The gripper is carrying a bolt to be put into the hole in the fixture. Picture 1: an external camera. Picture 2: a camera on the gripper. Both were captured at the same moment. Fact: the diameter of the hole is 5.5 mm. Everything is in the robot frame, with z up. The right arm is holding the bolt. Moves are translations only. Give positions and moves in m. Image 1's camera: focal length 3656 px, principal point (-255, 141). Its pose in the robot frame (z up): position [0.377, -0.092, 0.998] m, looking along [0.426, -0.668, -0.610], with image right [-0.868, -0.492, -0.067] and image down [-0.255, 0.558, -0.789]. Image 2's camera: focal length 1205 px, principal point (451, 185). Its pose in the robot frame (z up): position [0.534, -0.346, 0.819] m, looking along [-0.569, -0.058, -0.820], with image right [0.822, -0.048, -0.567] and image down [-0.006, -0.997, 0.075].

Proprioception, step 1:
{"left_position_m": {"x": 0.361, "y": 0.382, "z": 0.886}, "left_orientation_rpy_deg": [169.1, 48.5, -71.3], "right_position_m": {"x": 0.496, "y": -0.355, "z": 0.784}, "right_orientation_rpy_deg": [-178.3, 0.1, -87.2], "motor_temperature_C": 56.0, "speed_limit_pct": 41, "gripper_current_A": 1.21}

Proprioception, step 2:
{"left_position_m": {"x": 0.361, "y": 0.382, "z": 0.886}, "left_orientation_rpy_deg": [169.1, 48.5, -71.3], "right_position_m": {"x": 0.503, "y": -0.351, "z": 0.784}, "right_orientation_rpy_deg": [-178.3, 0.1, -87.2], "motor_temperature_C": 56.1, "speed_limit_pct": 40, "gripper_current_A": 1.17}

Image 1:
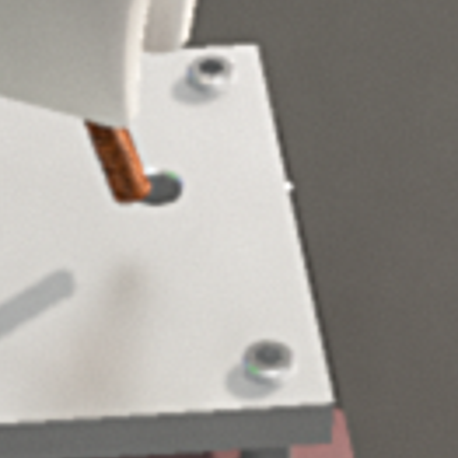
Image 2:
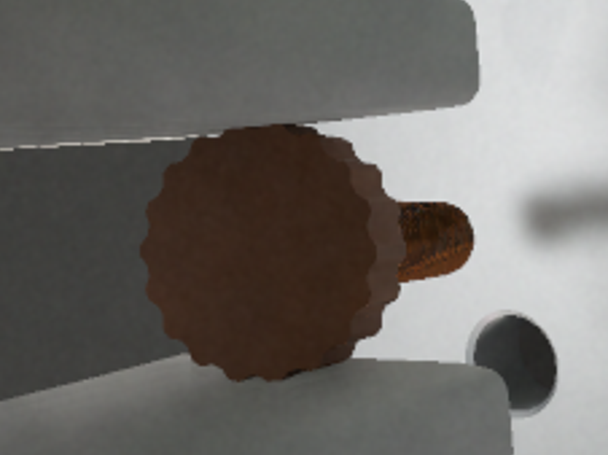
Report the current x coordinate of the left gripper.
0.361 m
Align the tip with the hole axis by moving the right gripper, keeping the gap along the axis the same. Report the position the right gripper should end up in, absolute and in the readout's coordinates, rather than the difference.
{"x": 0.504, "y": -0.359, "z": 0.784}
